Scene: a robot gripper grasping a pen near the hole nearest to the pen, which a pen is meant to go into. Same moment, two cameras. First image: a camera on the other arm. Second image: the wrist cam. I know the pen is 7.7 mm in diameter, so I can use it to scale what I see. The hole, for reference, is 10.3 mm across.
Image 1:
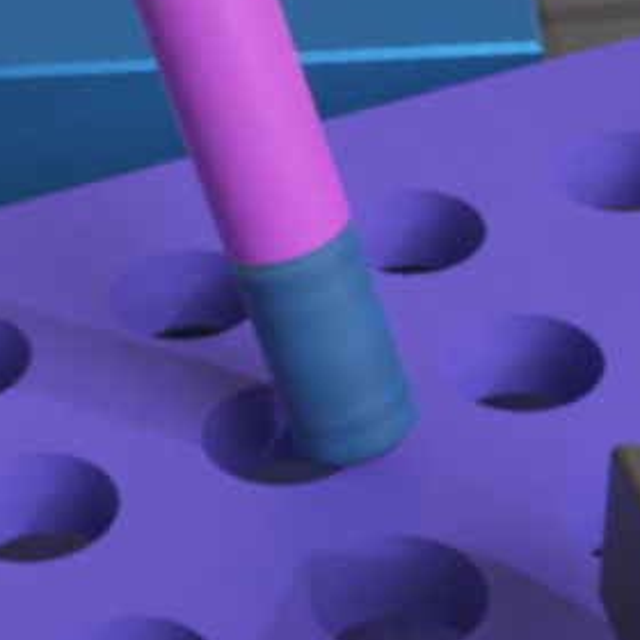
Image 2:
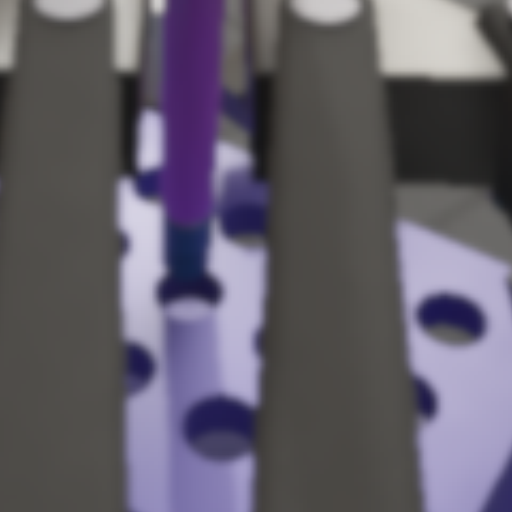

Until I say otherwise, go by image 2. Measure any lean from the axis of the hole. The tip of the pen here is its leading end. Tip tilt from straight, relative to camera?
18° away from the camera.

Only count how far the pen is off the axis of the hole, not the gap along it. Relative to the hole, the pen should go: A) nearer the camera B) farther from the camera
A

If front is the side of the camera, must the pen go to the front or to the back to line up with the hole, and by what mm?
To the front, 5.2 mm.
